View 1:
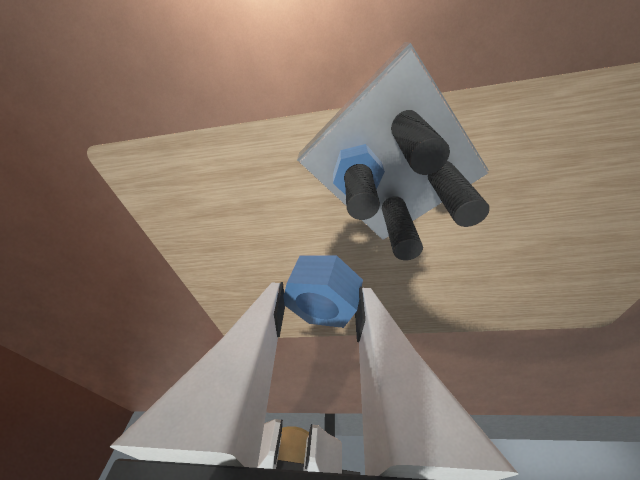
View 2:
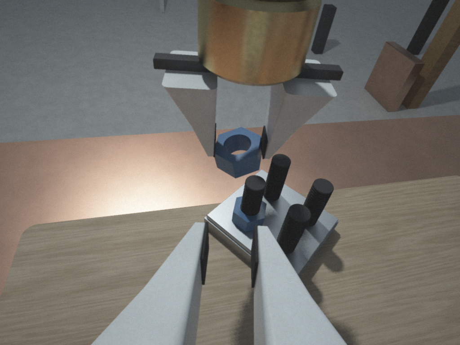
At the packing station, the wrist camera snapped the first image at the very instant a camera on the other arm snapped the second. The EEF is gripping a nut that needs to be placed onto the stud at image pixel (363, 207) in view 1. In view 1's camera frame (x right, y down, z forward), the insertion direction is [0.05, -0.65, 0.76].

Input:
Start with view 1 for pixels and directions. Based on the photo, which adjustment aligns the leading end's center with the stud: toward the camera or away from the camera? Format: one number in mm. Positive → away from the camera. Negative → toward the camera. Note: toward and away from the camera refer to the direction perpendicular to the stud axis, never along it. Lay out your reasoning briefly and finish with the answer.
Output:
View 1: leading end at (326, 277), stud at (363, 207)
View 2: leading end at (240, 159), stud at (255, 182)
Let g be the gap along the axis, d the offset away from view 1's camera, and s the offset to the right in view 1
s ≈ -21.8 mm
In view 1 it looks 31.3 mm out along the axis: 0.55 g + 0.83 d + 0.11 s = 31.3
In view 2 it looks 14.3 mm out along the axis: 0.68 g - 0.68 d + 0.28 s = 14.3
Solving: g = 42.5 mm, d = 12.5 mm
Answer: -12.5
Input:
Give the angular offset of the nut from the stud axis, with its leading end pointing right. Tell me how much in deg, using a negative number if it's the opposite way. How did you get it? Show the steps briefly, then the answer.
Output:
Leading end at (326, 277)
10 mm back along its center line: (321, 294)
If it were straight, that would be at (325, 294)
The difference has a component of 4.9 px left
At about 2.11 px/mm, that's 4.9 / 2.11 = 2.3 mm
Its tail end leans asin(2.3 / 10) = 13° that way, so its leading end points right
Answer: 13
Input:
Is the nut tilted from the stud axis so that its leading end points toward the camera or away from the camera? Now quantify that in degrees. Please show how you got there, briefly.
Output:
Leading end at (326, 277)
10 mm back along its center line: (321, 294)
If it were straight, that would be at (325, 294)
The difference has a component of 0.4 px away from the camera
At about 1.34 px/mm, that's 0.4 / 1.34 = 0.3 mm
Its tail end leans asin(0.3 / 10) = 2° that way, so its leading end points toward the camera
Answer: Toward, 2 degrees
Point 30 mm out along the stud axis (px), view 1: (368, 240)
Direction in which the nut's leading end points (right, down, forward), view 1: [0.27, -0.66, 0.70]
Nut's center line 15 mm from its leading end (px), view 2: (237, 146)
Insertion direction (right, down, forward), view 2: [-0.08, 0.69, 0.72]
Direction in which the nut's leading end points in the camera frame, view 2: [0.15, 0.63, 0.76]
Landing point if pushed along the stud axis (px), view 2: (234, 194)
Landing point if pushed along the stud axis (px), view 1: (328, 226)
